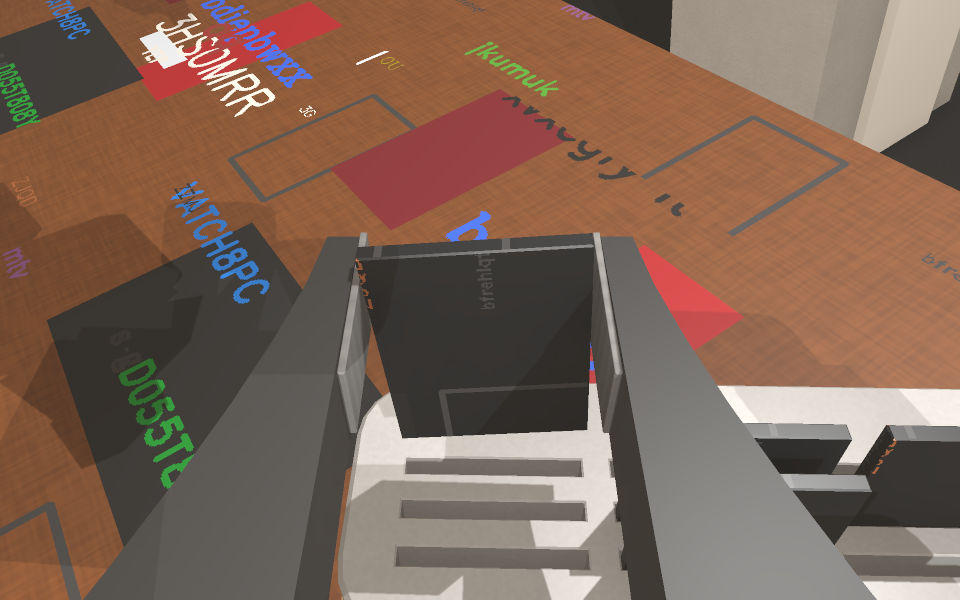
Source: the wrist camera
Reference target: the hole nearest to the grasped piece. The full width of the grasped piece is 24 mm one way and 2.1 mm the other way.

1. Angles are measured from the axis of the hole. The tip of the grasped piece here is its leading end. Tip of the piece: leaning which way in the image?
Right
